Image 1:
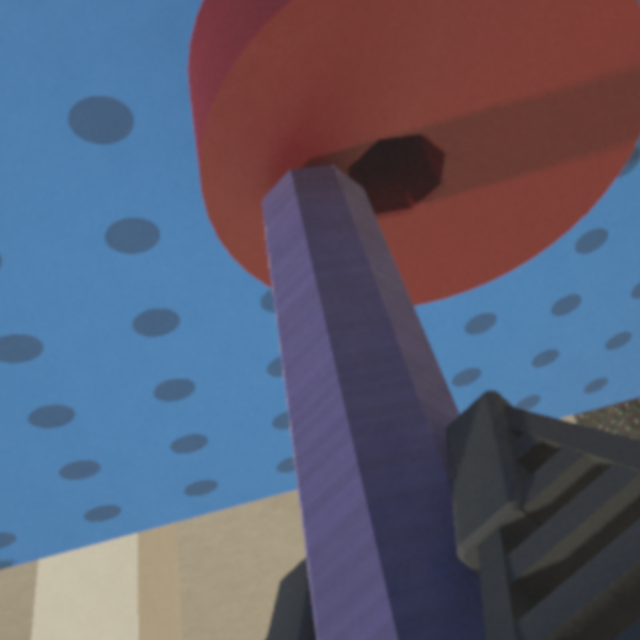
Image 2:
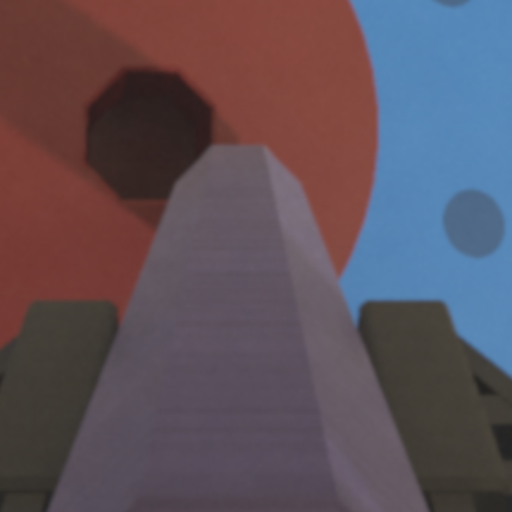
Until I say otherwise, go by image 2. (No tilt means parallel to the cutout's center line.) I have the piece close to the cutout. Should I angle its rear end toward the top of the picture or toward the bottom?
Top

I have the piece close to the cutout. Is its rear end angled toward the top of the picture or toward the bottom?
Bottom

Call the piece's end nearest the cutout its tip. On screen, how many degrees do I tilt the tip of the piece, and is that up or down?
13°, down

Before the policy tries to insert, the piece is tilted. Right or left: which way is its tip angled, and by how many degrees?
Right, 8 degrees

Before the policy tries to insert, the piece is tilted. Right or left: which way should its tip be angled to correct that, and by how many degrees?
Left, 8 degrees

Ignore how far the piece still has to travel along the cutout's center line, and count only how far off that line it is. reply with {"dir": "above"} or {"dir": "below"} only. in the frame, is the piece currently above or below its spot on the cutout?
{"dir": "below"}

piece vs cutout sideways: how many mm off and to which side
13.8 mm, right

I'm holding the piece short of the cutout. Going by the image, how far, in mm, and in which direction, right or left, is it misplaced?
13.8 mm, right
